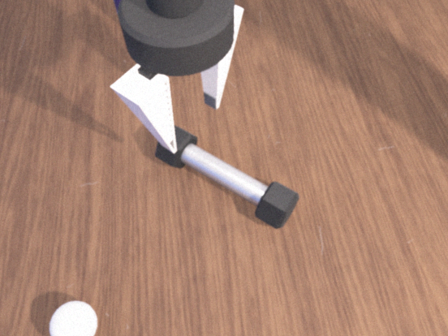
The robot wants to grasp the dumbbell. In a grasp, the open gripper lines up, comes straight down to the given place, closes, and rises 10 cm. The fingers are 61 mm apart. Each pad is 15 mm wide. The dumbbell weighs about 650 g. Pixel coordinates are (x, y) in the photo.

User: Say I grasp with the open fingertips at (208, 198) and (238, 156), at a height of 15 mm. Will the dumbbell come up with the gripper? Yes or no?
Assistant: Yes
